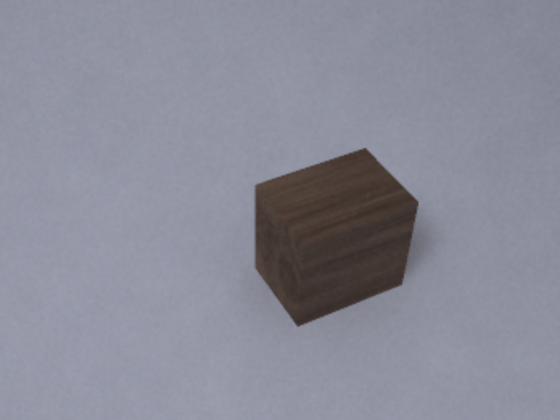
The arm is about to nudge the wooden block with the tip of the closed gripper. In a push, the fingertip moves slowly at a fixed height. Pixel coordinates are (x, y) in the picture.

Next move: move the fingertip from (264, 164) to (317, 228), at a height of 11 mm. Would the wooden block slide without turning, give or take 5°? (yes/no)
yes
